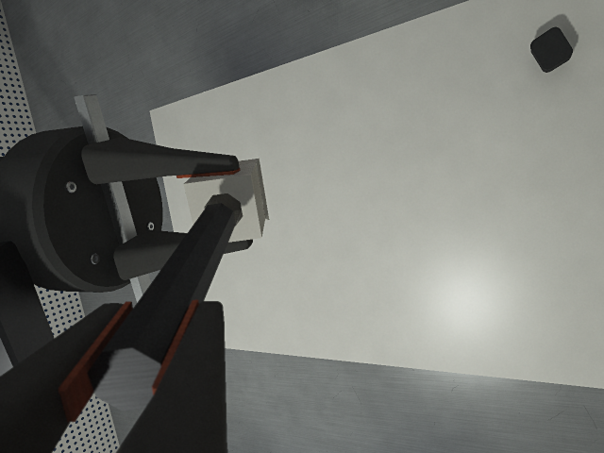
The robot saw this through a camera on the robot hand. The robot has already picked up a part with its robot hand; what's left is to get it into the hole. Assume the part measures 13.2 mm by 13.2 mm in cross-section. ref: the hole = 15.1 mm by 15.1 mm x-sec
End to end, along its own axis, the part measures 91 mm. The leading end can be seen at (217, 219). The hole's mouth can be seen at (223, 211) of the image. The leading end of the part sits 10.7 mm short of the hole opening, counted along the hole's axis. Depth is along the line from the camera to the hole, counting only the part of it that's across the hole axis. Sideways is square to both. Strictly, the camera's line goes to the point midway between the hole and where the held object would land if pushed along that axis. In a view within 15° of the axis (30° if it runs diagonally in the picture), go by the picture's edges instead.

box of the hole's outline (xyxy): [204, 193, 242, 229]
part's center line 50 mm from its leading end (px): (185, 277)
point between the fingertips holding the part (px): (164, 313)
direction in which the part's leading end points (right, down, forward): [-0.02, -0.33, 0.94]
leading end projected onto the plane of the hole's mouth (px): (222, 211)
